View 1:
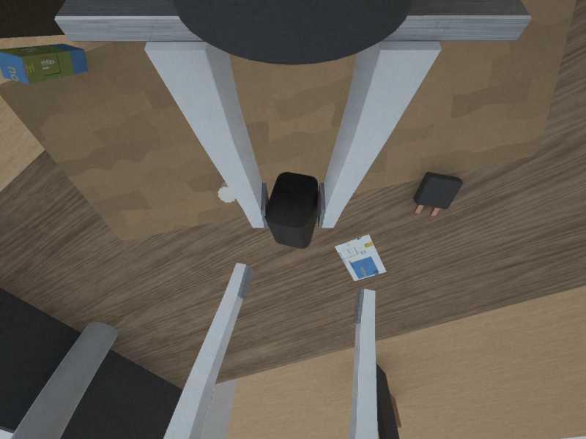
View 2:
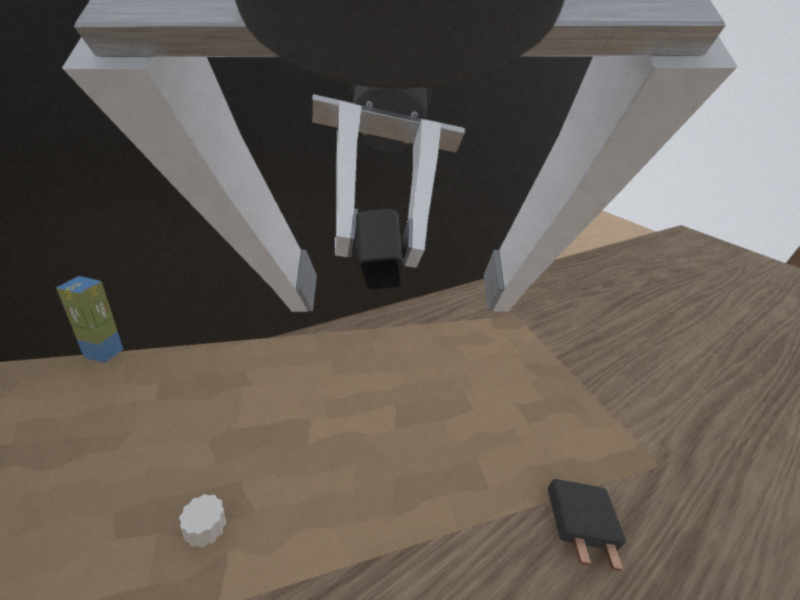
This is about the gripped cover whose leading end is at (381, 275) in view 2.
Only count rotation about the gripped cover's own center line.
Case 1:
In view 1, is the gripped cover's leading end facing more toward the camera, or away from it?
Away

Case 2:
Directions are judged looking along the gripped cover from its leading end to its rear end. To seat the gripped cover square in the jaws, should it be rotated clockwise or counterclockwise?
Clockwise
